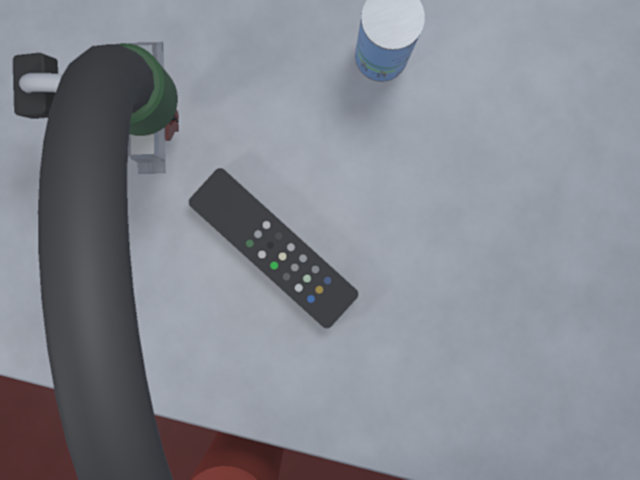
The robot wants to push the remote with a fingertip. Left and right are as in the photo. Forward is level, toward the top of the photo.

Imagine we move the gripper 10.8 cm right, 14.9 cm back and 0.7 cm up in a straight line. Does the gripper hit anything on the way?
No.
